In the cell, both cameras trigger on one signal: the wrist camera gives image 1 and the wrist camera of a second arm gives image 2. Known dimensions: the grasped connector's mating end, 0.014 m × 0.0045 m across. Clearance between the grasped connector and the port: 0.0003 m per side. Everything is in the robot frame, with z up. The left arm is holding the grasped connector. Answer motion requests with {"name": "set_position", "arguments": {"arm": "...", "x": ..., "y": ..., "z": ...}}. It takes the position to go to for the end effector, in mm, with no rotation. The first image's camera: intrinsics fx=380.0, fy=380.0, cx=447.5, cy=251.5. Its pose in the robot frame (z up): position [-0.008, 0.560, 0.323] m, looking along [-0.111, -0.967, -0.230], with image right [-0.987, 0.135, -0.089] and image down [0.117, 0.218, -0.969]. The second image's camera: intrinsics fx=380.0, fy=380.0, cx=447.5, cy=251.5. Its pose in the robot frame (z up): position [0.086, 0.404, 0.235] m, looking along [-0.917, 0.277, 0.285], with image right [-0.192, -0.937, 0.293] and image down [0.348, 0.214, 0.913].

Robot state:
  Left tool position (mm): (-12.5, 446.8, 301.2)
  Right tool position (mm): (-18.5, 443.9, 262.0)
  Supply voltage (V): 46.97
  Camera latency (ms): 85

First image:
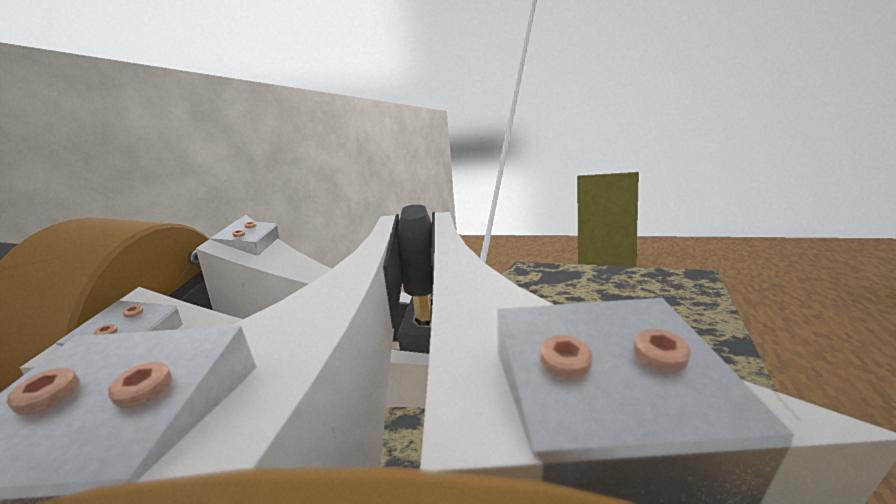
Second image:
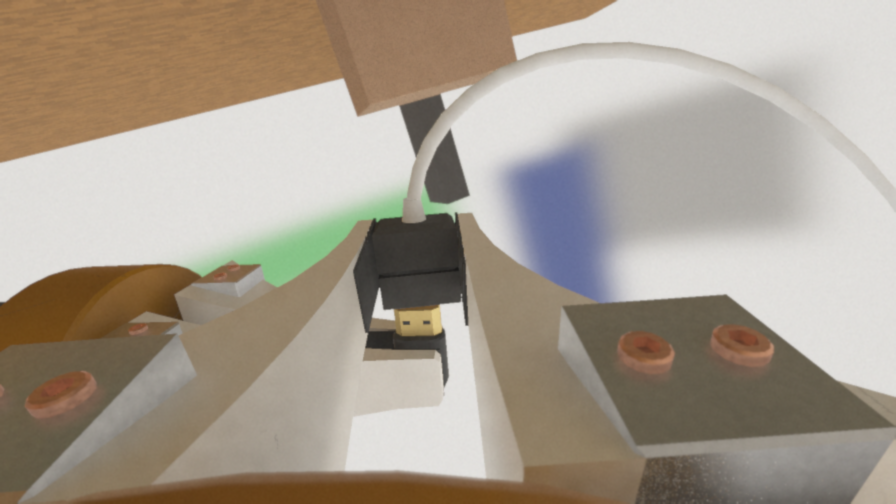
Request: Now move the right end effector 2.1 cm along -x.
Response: {"name": "set_position", "arguments": {"arm": "right", "x": -39.5, "y": 443.9, "z": 262.0}}
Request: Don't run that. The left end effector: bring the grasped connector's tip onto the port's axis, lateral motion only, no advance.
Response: {"name": "set_position", "arguments": {"arm": "left", "x": -13.1, "y": 444.8, "z": 301.7}}
